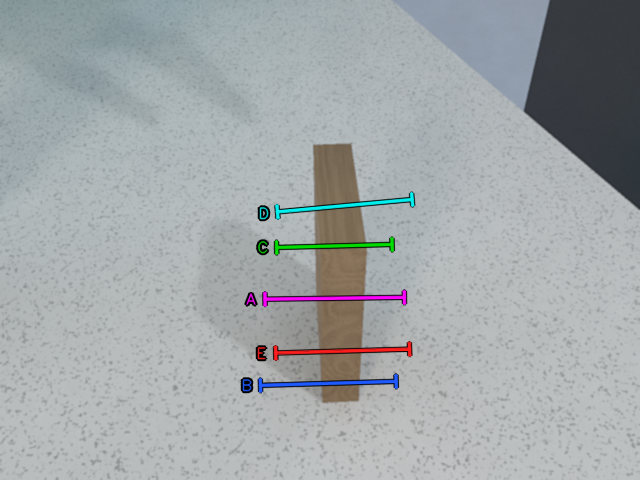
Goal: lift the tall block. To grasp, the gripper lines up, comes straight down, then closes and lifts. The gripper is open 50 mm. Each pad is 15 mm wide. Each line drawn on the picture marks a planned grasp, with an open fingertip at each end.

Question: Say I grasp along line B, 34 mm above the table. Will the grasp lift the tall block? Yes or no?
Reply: No

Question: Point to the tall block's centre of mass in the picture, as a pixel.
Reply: (336, 276)
